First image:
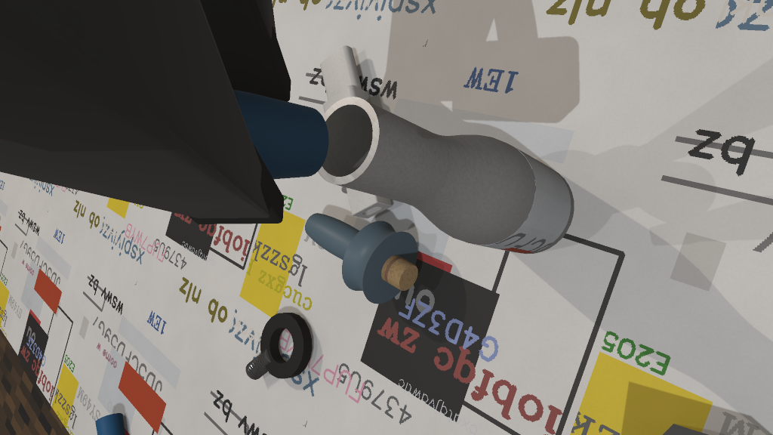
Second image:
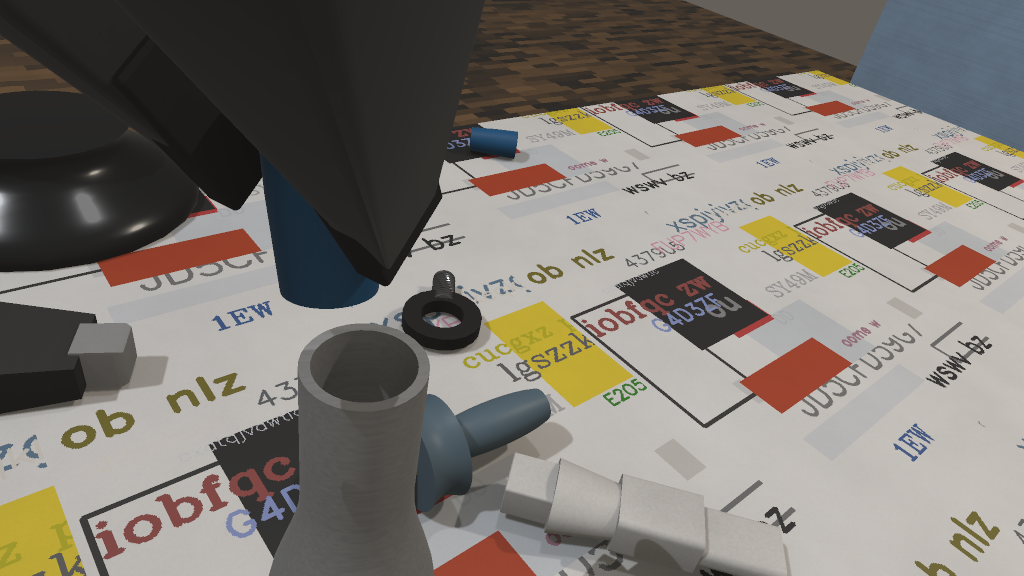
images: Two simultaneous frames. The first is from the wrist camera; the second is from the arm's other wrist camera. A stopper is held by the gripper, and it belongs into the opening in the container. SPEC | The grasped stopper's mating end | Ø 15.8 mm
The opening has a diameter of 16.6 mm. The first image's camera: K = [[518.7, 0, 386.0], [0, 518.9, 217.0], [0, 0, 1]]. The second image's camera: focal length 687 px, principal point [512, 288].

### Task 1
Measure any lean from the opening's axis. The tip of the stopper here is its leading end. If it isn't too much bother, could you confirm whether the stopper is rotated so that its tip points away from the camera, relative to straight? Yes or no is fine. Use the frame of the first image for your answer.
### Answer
No
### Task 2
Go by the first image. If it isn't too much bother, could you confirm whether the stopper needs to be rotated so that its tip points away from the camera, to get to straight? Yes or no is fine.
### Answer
Yes
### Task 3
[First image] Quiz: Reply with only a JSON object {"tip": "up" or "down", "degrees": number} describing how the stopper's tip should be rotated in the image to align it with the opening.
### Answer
{"tip": "down", "degrees": 11}
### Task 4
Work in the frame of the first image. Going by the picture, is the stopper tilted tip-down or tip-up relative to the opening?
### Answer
tip-up
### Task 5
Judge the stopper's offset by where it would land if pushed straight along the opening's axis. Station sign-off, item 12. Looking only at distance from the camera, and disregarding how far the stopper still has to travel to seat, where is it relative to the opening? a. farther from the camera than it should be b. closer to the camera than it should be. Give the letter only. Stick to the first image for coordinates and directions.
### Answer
b
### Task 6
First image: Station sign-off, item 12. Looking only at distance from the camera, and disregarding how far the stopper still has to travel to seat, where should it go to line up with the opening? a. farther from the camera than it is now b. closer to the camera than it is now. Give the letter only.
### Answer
a
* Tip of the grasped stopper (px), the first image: [306, 142]
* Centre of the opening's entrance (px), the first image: [344, 140]
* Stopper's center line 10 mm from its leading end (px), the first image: [262, 138]
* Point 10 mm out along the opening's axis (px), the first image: [311, 128]
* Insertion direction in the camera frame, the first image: [0.61, 0.13, 0.78]
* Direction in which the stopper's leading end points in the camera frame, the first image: [0.69, -0.04, 0.72]
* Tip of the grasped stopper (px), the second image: [330, 287]
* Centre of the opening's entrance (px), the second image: [365, 364]
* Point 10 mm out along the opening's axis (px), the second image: [368, 313]
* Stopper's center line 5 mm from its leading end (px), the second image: [328, 254]
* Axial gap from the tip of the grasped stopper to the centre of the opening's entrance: 14.3 mm
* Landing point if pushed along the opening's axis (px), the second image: [328, 361]
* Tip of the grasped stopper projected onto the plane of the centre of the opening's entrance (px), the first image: [354, 158]
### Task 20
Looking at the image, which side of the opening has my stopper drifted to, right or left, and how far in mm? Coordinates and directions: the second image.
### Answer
Left, 5.5 mm
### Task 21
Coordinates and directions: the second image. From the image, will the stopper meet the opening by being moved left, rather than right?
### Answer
No
